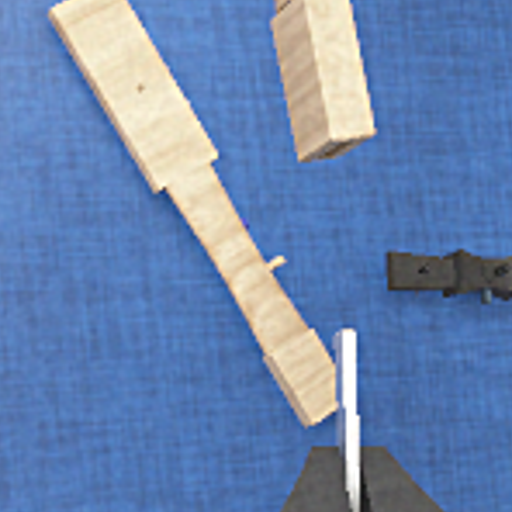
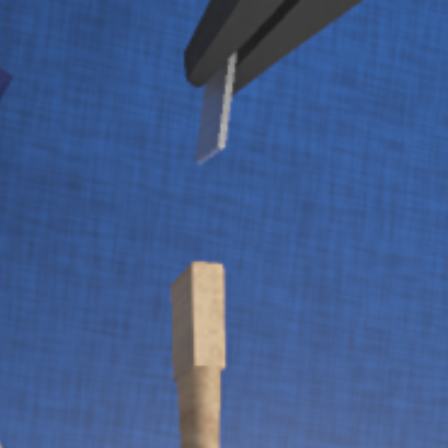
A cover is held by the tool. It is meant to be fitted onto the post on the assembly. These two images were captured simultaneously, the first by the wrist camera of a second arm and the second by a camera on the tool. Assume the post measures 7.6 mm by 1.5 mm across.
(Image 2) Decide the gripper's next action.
Swing the cover's tail end 8° left and 5° towards the camera, pivoting on its leading end. Twist it 14° clockwise, as seen from its tail end. Then guide it straight on.
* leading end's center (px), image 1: [336, 149]
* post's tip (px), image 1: [344, 330]
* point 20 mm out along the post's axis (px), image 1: [338, 172]
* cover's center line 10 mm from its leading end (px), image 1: [320, 71]
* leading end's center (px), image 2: [196, 273]
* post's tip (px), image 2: [209, 156]
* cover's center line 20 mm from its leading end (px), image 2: [198, 382]
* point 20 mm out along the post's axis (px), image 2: [196, 259]
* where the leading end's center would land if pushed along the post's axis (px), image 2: [211, 156]
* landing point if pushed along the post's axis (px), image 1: [342, 330]
